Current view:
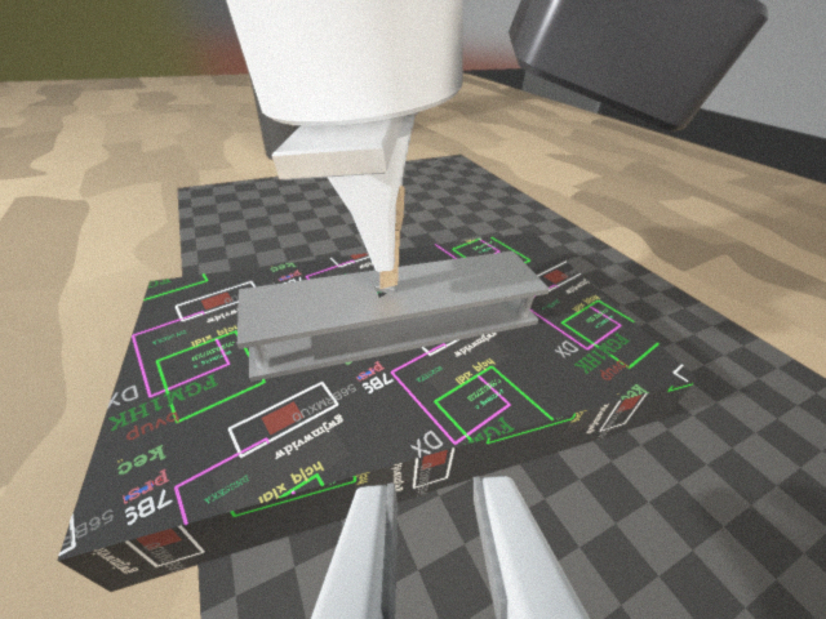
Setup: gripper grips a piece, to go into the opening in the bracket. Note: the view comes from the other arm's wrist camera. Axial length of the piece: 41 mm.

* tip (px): [386, 284]
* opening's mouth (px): [382, 291]
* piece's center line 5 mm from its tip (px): [386, 274]
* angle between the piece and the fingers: 9°
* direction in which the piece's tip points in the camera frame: [-0.06, 0.75, 0.66]
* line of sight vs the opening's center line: 52°
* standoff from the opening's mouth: 0.32 cm
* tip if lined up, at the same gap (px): [382, 284]
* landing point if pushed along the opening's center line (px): [386, 290]
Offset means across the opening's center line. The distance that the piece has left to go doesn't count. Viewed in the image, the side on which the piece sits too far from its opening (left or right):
Right
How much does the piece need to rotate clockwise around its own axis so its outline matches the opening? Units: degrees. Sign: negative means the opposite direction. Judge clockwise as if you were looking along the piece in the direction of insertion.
-22
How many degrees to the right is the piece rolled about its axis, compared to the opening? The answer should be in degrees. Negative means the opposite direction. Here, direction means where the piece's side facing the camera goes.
-22
